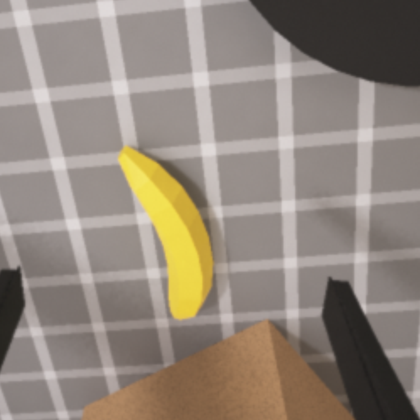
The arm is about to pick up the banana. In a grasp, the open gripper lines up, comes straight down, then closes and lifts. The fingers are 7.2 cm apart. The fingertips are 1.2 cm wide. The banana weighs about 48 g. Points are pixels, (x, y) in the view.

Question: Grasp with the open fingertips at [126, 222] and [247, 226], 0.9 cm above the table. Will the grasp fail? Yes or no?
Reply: No
